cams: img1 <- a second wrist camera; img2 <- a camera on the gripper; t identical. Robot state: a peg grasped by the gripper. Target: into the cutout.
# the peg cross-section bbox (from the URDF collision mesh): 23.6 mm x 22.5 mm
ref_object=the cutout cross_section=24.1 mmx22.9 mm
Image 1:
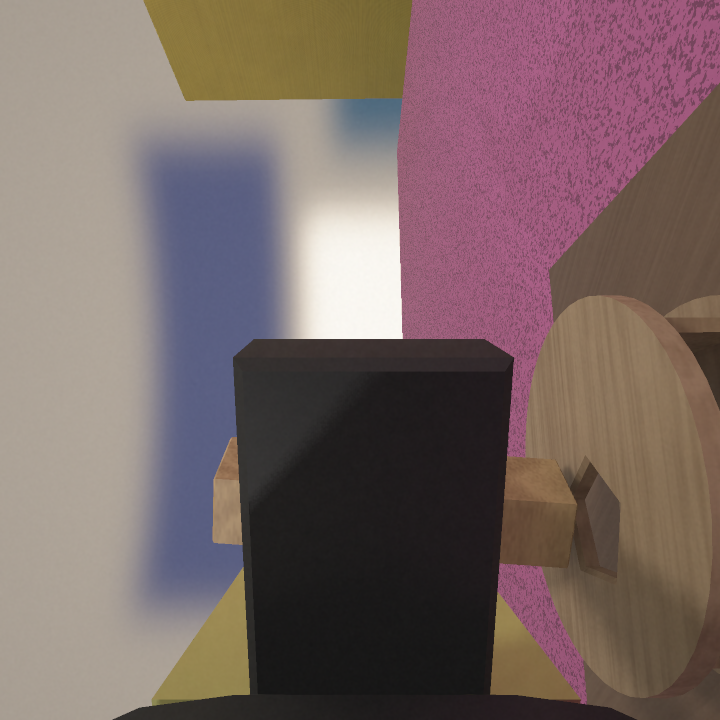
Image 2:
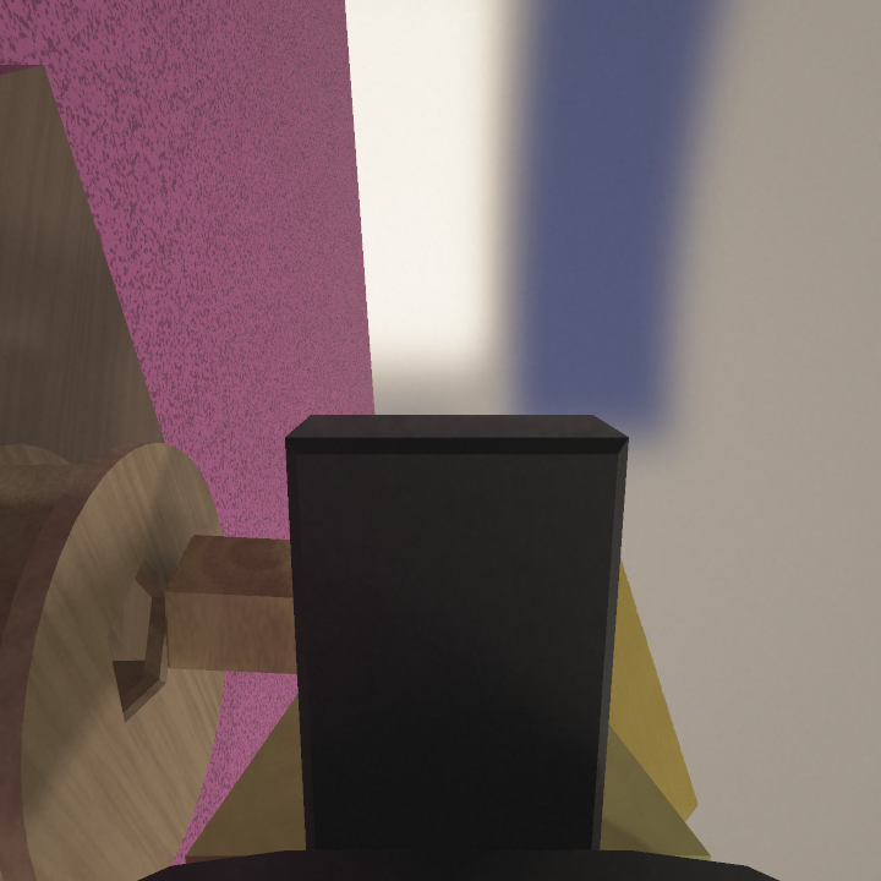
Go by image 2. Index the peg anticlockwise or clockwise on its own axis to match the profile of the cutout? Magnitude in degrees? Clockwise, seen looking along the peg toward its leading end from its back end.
anticlockwise, 5°
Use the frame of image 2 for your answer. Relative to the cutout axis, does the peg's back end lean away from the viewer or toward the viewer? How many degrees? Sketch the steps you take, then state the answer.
Leading end at x=186, y=601
10 mm back along its center line: x=240, y=604
If it were straight, that would be at x=240, y=601
The difference has a component of 0.6 px away from the viewer
At about 1.53 px/mm, that's 0.6 / 1.53 = 0.4 mm
Its back end leans asin(0.4 / 10) = 2° that way, so its leading end points toward the viewer
Final answer: away, 2°
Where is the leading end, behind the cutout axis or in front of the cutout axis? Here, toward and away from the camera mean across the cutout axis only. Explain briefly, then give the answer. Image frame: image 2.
Image 2: leading end at x=186, y=601, cutout at x=146, y=637
Image 1: leading end at x=556, y=514, cutout at x=591, y=521
Let g be the gap along the axis, d the offset away from image 2's camera, and s the offset downward in image 2
s ≈ -6.1 mm
In image 2 it looks 6.1 mm out along the axis: 0.92 g + 0.39 d + 0.01 s = 6.1
In image 1 it looks -1.4 mm across the axis (down is positive): -0.84 d - 0.55 s = -1.4
Solving: g = 4.3 mm, d = 5.7 mm
Final answer: behind
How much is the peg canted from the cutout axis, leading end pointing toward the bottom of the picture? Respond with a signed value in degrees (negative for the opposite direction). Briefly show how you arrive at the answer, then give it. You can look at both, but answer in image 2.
Leading end at x=186, y=601
10 mm back along its center line: x=240, y=604
If it were straight, that would be at x=240, y=601
The difference has a component of 3.3 px toward the bottom of the picture
At about 5.55 px/mm, that's 3.3 / 5.55 = 0.6 mm
Its back end leans asin(0.6 / 10) = 3° that way, so its leading end points toward the top of the picture
Final answer: -3
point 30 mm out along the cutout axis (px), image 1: x=450, y=520
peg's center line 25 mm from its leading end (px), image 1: x=447, y=506
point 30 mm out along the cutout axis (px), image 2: x=319, y=635
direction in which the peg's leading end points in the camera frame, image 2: [-1.00, -0.06, -0.04]
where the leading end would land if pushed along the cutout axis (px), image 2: x=162, y=602
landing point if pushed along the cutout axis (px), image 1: x=575, y=514
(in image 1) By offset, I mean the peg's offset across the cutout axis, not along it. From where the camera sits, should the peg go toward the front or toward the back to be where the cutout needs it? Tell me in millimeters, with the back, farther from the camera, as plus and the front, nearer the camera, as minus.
-8.2 mm
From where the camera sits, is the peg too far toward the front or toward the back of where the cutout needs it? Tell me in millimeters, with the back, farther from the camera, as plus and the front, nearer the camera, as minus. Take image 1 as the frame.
+8.2 mm
